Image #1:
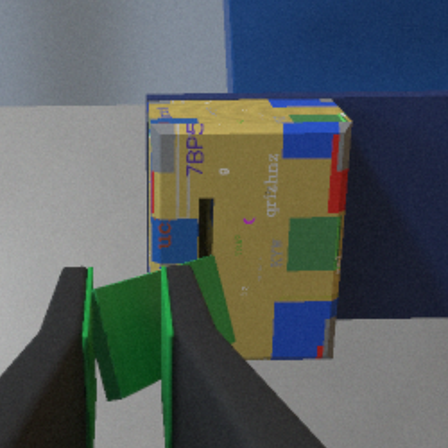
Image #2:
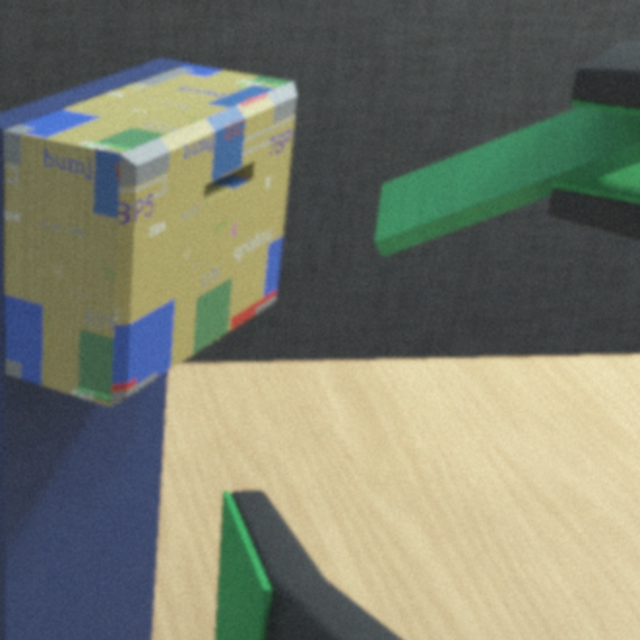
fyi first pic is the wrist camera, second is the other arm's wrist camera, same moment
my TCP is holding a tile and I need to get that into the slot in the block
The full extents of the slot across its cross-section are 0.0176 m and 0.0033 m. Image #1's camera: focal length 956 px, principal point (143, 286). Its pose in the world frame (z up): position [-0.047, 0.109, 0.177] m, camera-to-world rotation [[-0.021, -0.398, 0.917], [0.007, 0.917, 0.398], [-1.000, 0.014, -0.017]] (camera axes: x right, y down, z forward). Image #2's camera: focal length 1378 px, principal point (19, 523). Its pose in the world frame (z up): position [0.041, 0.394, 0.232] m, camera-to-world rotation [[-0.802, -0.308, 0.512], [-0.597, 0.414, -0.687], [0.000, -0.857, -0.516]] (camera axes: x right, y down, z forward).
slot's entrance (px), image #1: (205, 235)
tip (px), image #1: (218, 299)
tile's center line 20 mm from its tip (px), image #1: (173, 317)
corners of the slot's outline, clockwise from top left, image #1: (198, 198), (213, 197), (212, 272), (197, 272)
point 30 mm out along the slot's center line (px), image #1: (218, 290)
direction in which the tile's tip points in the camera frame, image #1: [0.47, -0.14, 0.87]
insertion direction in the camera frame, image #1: [-0.02, -0.40, 0.92]
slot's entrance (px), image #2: (229, 182)
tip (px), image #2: (381, 219)
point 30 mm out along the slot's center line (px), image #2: (392, 215)
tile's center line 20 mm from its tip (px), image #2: (505, 173)
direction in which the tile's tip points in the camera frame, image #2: [-0.81, 0.24, 0.53]
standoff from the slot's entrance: 29.2 mm
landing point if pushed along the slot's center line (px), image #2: (222, 186)
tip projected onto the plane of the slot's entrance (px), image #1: (206, 245)

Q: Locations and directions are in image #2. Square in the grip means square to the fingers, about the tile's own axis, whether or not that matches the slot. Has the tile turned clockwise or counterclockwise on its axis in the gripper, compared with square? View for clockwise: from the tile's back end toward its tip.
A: counterclockwise

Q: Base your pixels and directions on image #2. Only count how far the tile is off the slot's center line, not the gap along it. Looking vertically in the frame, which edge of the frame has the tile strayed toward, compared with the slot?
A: The bottom edge

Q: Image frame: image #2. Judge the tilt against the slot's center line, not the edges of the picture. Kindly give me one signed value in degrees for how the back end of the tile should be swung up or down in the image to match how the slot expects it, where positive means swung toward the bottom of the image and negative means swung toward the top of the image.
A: +32°

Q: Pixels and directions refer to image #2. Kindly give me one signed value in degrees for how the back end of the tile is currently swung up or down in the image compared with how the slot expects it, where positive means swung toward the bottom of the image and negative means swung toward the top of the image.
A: -32°

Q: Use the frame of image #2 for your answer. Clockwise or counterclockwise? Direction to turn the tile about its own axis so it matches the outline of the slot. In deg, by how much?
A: clockwise, 19°

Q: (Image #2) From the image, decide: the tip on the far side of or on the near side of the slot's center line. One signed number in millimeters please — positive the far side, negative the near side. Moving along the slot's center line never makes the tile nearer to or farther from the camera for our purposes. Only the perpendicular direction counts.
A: -2.1
